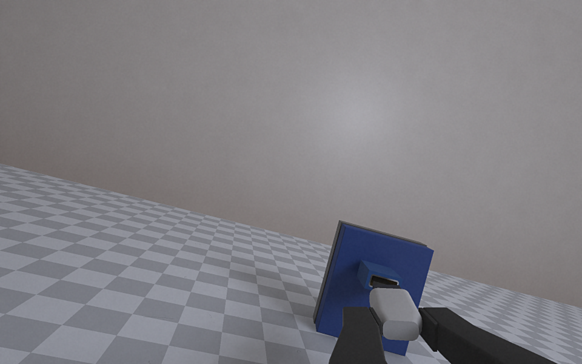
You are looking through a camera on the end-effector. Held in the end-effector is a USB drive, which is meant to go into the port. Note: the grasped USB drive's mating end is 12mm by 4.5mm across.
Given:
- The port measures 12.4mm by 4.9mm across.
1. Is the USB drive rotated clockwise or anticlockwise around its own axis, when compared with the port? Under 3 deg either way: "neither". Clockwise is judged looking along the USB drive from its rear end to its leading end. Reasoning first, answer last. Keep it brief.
Across its leading end, its midline runs from (372, 288) to (399, 289)
Matched to the port, that would run from (373, 285) to (399, 293)
So it's rolled about 15° anticlockwise
Final answer: Anticlockwise
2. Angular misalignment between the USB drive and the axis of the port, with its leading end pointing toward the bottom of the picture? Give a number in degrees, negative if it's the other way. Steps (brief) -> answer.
Leading end at (385, 289)
30 mm back along its center line: (395, 316)
If it were straight, that would be at (406, 313)
The difference has a component of 3.1 px toward the bottom of the picture
At about 2.68 px/mm, that's 3.1 / 2.68 = 1.2 mm
Its rear end leans asin(1.2 / 30) = 2° that way, so its leading end points toward the top of the picture
Final answer: -2
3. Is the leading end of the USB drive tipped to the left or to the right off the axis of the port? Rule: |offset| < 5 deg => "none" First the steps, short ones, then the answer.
Leading end at (385, 289)
30 mm back along its center line: (395, 316)
If it were straight, that would be at (406, 313)
The difference has a component of 10.2 px to the left
At about 2.69 px/mm, that's 10.2 / 2.69 = 3.8 mm
Its rear end leans asin(3.8 / 30) = 7° that way, so its leading end points to the right
Final answer: Right
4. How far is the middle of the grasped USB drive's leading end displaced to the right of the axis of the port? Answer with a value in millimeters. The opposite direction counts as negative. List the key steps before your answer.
Leading end at (385, 289), port at (383, 283)
Gap along the axis ≈ 7.0 mm
Pushed straight in, it lands at (382, 284)
Its miss has a component of 1.4 px to the left
Scale that way ≈ 2.11 px/mm
Offset = 1.4 / 2.11 = 0.7 mm
Final answer: -0.7
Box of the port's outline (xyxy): [369, 275, 397, 292]
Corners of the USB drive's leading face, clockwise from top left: (372, 283), (399, 285), (399, 294), (372, 293)
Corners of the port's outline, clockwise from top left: (372, 275), (397, 282), (394, 292), (369, 285)
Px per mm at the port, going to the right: 2.1
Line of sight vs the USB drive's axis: 20 deg
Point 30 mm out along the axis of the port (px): (402, 305)
